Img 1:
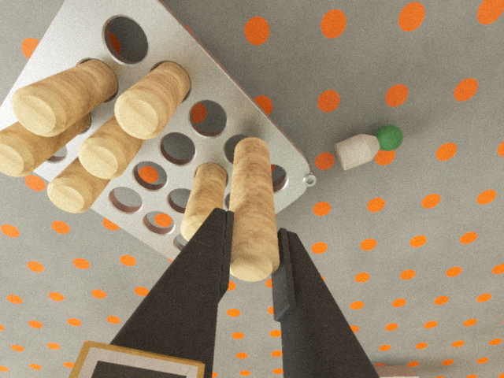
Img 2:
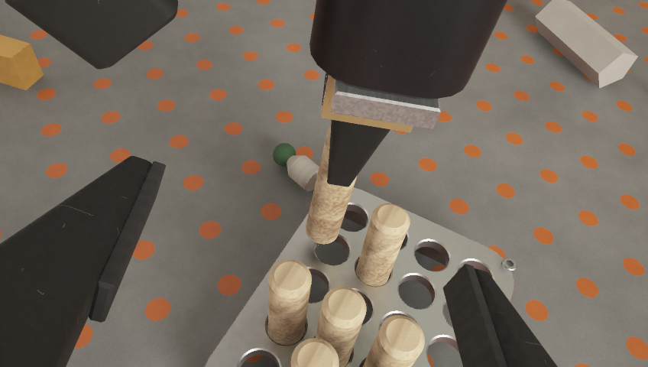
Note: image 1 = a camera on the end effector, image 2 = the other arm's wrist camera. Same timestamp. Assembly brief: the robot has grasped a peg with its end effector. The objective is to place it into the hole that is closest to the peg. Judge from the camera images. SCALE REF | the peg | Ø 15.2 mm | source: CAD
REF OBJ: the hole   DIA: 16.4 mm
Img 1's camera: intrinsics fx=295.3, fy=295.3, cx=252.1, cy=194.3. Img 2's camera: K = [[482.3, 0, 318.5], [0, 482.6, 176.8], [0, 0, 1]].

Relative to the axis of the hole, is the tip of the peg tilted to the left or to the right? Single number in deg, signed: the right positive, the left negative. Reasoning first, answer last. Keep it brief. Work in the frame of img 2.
Tip at (321, 232)
30 mm back along its center line: (332, 191)
If it were straight, that would be at (327, 191)
The difference has a component of 4.6 px to the right
At about 2.44 px/mm, that's 4.6 / 2.44 = 1.9 mm
Its tail end leans asin(1.9 / 30) = 4° that way, so its tip points to the left
Final answer: -4
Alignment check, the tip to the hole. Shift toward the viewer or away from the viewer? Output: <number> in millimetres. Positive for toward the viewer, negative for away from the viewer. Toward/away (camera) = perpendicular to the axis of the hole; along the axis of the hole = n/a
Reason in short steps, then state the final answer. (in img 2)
Img 2: tip at (321, 232), hole at (332, 248)
Img 1: tip at (252, 150), hole at (241, 151)
Let g be the gap along the axis, d the offset away from img 2's camera, and s the offset to the right in img 2
s ≈ -6.3 mm
In img 2 it looks 6.3 mm out along the axis: 0.53 g + 0.85 d + 0.02 s = 6.3
In img 1 it looks 4.6 mm across the axis (right is positive): 0.91 d - 0.42 s = 4.6
Solving: g = 8.7 mm, d = 2.1 mm
Final answer: 2.1
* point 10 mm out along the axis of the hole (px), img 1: (241, 161)
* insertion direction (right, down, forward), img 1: [-0.01, -0.56, 0.83]
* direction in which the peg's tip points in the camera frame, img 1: [0.00, -0.61, 0.79]
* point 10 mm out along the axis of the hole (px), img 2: (334, 237)
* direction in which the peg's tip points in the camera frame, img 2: [-0.15, 0.64, 0.75]
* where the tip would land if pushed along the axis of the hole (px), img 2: (319, 242)
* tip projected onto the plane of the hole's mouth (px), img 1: (251, 142)
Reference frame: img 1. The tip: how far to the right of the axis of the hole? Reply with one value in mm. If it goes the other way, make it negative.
4.8
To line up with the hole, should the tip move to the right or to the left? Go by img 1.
left
